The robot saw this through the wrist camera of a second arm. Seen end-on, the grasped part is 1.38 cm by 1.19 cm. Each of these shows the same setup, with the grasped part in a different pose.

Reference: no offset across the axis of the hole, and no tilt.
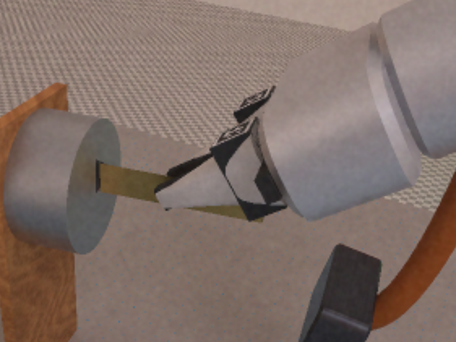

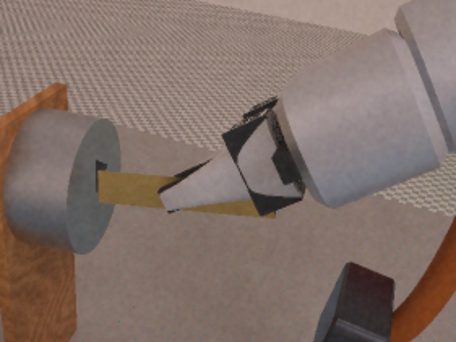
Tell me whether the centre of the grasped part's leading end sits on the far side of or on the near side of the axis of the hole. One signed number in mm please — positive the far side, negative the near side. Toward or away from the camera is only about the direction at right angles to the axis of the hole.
-14.9
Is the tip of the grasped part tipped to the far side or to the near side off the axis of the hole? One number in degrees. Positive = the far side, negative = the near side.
-2
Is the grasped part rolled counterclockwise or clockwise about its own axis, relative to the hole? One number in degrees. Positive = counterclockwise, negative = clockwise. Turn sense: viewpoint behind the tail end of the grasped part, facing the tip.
-9
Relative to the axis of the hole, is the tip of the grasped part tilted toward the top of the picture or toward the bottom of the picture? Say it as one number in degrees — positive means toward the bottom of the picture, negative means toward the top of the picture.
6
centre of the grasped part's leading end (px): (101, 183)
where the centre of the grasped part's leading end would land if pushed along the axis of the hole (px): (86, 181)
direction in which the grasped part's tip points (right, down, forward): [-0.99, -0.10, 0.11]

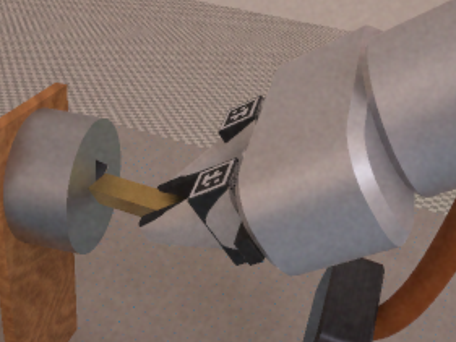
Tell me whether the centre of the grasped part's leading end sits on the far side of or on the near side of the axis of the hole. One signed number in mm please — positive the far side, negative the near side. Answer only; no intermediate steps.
-5.1
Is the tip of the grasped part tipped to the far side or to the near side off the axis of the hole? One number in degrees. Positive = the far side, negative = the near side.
10
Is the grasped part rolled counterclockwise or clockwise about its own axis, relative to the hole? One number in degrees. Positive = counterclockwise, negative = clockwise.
36
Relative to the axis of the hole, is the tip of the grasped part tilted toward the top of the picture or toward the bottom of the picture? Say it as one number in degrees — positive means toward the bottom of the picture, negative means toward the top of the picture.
-6
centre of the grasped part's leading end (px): (96, 188)
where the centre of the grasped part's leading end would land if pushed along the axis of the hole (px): (93, 187)
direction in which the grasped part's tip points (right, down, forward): [-0.91, -0.30, 0.29]

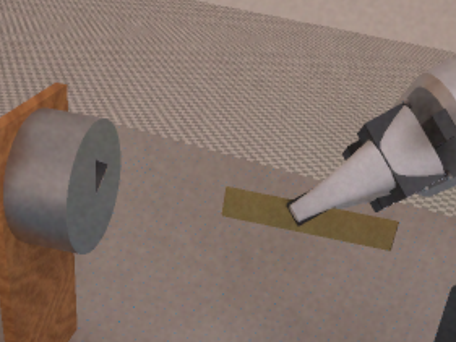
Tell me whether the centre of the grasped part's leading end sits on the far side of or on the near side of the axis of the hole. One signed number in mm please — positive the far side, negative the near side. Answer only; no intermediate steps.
2.1
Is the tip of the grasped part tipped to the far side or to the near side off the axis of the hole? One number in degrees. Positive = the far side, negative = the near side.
-2
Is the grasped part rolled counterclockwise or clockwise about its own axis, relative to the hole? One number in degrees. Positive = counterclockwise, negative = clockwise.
-7
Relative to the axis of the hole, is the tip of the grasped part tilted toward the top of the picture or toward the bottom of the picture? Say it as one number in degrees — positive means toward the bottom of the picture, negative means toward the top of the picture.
-1
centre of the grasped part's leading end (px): (225, 198)
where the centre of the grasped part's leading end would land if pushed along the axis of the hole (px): (101, 174)
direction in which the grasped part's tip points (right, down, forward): [-0.97, -0.21, 0.09]

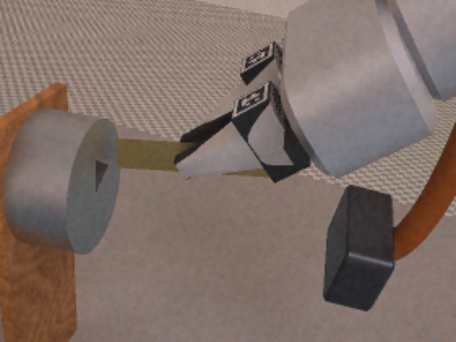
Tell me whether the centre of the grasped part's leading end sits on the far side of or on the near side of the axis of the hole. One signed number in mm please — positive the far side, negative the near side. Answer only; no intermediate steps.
6.9
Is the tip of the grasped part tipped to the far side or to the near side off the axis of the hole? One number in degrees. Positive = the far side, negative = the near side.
-5
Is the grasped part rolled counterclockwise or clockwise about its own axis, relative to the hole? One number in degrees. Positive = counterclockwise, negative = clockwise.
-3
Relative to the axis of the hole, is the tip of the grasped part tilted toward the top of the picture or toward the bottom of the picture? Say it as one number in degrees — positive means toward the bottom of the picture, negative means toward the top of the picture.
7
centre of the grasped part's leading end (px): (118, 150)
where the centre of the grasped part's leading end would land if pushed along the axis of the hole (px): (110, 148)
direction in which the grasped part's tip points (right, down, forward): [-1.00, -0.07, 0.06]

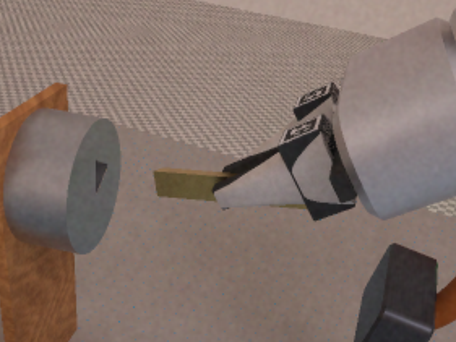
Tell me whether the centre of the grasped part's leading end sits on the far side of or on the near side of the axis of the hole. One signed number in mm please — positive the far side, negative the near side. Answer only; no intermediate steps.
1.1
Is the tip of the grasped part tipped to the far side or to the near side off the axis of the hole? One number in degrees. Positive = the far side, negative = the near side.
3
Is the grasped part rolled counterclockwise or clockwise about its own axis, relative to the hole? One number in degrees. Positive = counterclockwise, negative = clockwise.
13
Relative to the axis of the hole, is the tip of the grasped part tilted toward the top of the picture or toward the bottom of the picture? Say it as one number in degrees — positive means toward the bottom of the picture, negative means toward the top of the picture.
6
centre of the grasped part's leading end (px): (157, 178)
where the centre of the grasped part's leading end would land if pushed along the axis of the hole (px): (102, 167)
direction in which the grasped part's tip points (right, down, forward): [-0.98, -0.10, 0.18]

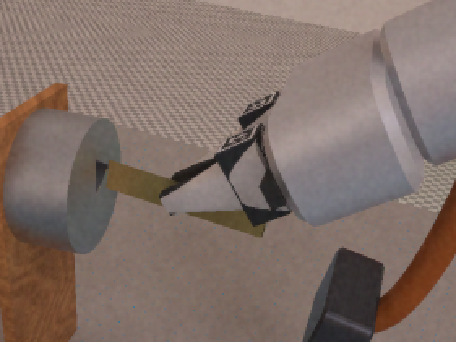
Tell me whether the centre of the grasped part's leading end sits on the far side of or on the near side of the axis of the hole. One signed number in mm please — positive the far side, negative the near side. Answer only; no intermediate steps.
4.0
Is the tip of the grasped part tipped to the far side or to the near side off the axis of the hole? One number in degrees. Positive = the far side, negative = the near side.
1
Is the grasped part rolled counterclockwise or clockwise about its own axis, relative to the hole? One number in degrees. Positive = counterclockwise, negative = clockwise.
-2
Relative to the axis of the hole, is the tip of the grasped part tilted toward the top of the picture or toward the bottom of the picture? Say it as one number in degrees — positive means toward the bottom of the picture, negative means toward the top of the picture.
-7
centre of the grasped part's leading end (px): (111, 170)
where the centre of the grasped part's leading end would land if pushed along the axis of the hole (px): (104, 169)
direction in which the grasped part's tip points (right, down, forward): [-0.94, -0.31, 0.14]

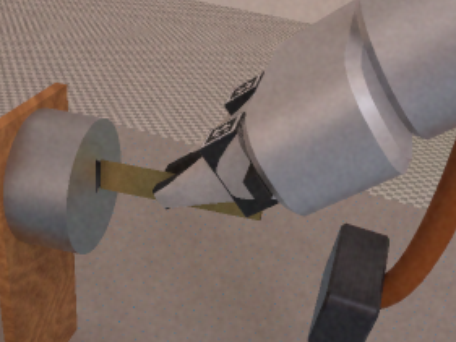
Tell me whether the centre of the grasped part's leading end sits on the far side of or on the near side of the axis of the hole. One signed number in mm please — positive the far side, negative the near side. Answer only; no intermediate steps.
2.6
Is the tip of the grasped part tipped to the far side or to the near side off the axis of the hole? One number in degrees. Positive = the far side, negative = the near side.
3
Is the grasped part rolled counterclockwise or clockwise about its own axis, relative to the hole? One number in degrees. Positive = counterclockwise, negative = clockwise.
-4
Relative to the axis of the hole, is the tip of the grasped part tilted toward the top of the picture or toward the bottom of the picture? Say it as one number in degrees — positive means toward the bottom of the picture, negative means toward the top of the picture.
0
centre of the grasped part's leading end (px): (103, 170)
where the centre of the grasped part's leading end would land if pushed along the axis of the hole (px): (102, 170)
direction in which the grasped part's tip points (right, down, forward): [-0.96, -0.21, 0.17]
